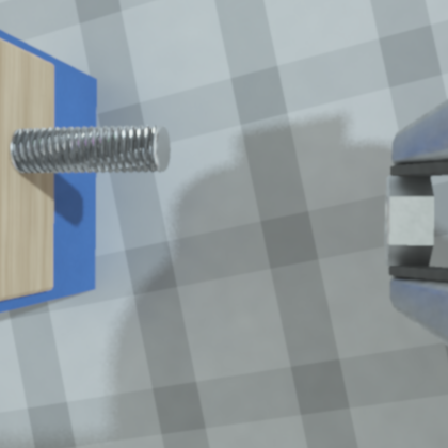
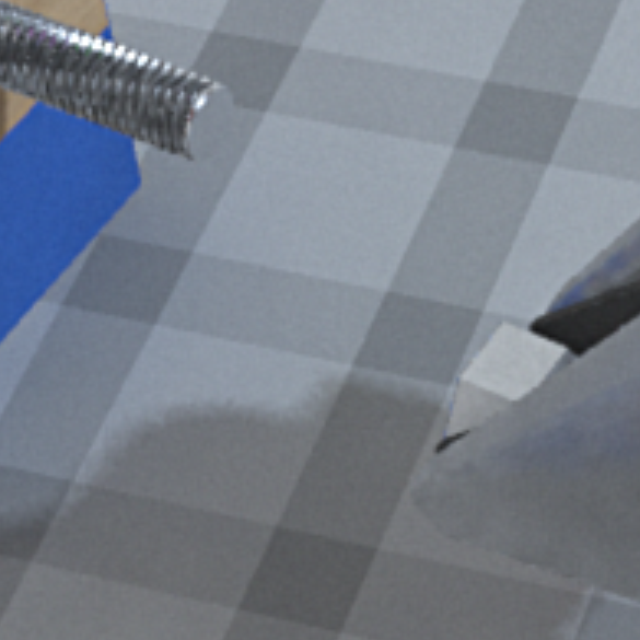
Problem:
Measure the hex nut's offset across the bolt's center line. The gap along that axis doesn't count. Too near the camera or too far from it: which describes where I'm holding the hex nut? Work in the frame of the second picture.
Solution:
Too near the camera.
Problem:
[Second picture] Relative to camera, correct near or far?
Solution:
Far
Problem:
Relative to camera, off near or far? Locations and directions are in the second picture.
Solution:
Near
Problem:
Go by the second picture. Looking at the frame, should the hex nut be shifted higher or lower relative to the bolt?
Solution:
Higher
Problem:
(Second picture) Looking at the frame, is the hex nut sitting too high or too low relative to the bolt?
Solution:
Too low
